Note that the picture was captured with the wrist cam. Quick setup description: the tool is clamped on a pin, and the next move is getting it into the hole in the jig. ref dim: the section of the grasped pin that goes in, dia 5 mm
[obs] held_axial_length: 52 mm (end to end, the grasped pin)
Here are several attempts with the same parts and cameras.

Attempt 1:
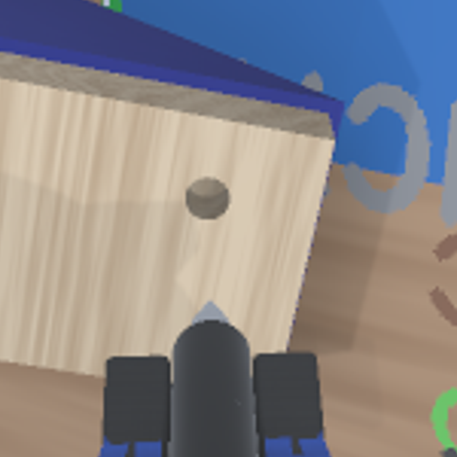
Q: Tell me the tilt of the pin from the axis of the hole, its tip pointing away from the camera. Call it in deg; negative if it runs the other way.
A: 0
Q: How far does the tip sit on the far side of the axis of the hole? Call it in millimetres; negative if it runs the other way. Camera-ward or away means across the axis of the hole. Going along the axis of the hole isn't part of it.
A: +4
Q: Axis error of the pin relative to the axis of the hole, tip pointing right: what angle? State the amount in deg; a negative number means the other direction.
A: 0
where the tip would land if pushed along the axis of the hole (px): [207, 221]

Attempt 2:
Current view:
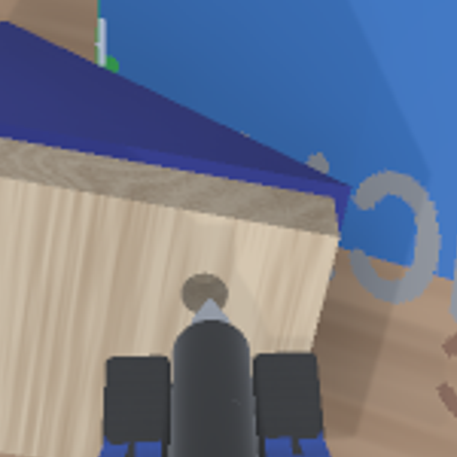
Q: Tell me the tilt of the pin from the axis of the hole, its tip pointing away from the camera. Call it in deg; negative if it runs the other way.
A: +4
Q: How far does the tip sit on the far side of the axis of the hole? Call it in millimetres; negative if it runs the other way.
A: -5
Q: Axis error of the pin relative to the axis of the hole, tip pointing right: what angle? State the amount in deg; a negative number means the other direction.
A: -1
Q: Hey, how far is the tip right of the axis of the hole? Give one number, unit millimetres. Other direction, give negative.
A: +1
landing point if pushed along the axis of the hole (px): [210, 261]
